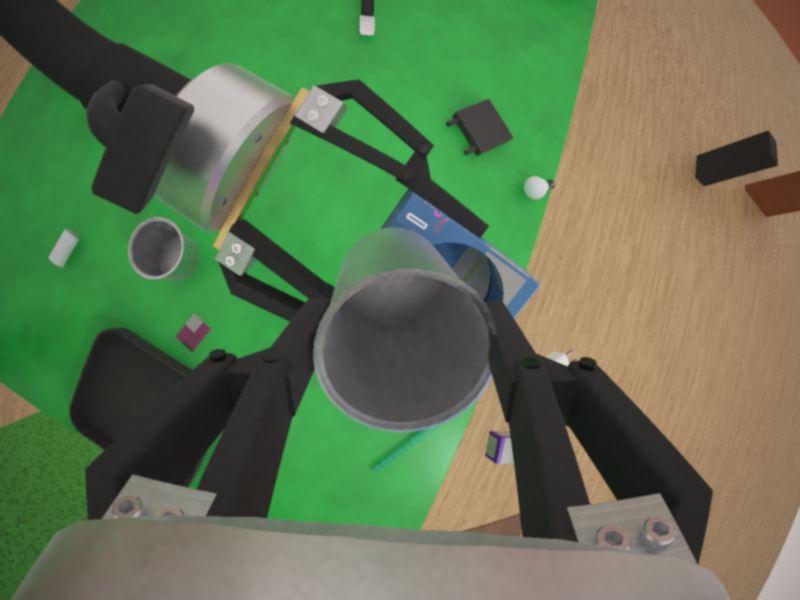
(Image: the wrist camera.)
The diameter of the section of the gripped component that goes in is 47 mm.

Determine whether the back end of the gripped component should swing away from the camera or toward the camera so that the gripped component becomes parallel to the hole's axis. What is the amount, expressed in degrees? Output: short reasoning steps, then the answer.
Tip at (392, 279)
50 mm back along its center line: (401, 327)
If it were straight, that would be at (394, 327)
The difference has a component of 1.7 px away from the camera
At about 2.74 px/mm, that's 1.7 / 2.74 = 0.6 mm
Its back end leans asin(0.6 / 50) = 1° that way, so its tip points toward the camera
So: 1 degree toward

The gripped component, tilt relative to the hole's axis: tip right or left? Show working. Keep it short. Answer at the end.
Tip at (392, 279)
50 mm back along its center line: (401, 327)
If it were straight, that would be at (394, 327)
The difference has a component of 6.9 px right
At about 3.01 px/mm, that's 6.9 / 3.01 = 2.3 mm
Its back end leans asin(2.3 / 50) = 3° that way, so its tip points left
So: Left

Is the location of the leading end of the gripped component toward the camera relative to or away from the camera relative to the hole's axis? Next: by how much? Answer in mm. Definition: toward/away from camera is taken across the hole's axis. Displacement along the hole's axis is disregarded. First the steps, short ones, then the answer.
Tip at (392, 279), hole at (448, 298)
Gap along the axis ≈ 10.6 mm
Pushed straight in, it lands at (391, 272)
Its miss has a component of 39.2 px toward the camera
Scale that way ≈ 1.97 px/mm
Offset = 39.2 / 1.97 = 19.9 mm
So: 19.9 mm toward

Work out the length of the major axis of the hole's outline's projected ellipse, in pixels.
114

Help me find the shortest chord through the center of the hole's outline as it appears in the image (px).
105

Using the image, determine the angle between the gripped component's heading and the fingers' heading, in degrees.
7

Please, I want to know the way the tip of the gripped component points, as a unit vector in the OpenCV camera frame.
[-0.08, -0.36, 0.93]
